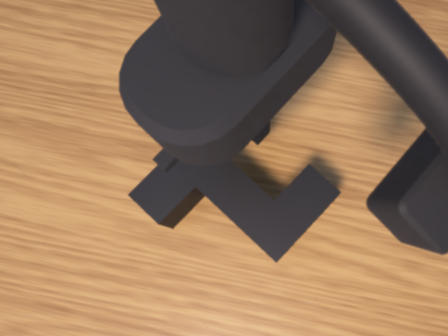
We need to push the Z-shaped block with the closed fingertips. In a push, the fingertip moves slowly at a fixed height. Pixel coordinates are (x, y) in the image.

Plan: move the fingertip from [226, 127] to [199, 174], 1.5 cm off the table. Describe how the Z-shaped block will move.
It slides, and turns counterclockwise by about 25° (seen from above).
